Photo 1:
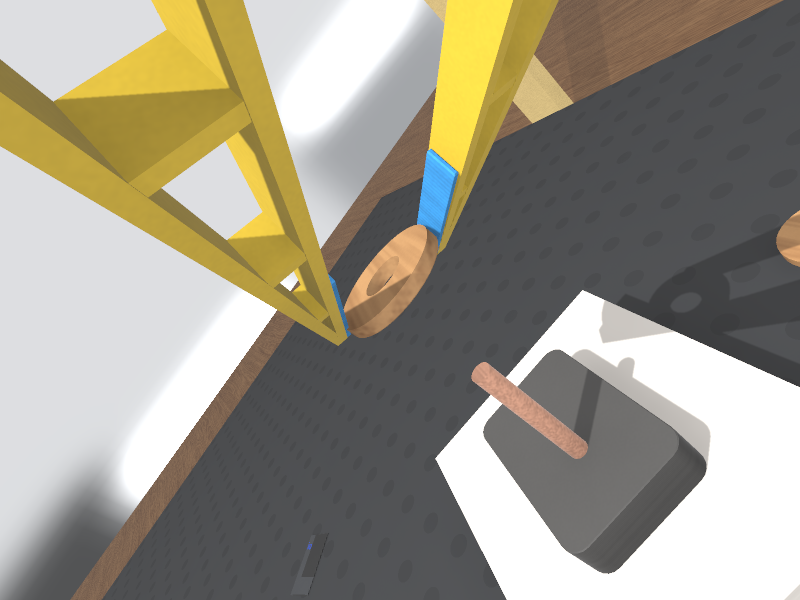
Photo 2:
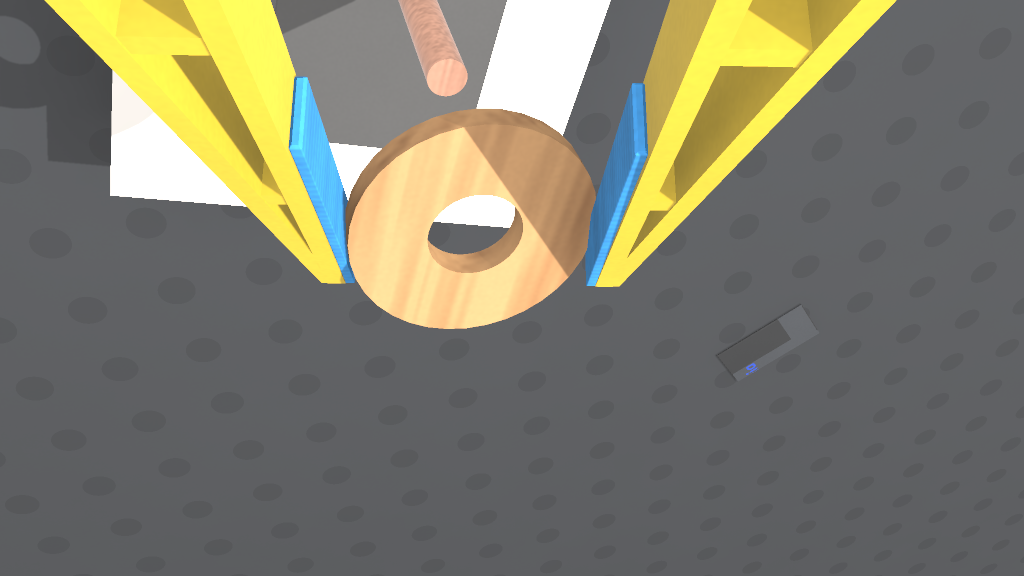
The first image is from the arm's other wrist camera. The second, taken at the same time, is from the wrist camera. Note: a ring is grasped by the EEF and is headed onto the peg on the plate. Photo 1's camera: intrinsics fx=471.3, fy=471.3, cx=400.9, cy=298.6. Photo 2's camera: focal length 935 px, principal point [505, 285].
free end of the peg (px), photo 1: [480, 372]
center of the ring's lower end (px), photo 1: [394, 284]
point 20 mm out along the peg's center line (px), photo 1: [430, 332]
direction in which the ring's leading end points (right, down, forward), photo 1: [0.74, 0.56, 0.37]
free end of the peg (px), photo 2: [447, 77]
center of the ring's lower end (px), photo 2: [468, 216]
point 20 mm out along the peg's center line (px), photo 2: [473, 145]
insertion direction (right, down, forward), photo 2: [-0.23, -0.65, 0.72]
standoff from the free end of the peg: 36.2 mm
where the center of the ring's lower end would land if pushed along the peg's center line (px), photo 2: [422, 81]
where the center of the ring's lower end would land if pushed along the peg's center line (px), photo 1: [487, 360]

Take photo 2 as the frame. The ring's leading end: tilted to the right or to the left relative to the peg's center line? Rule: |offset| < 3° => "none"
none

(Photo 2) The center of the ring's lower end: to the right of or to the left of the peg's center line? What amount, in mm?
left, 3.9 mm

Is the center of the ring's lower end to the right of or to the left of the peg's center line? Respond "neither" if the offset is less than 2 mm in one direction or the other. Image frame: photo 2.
left
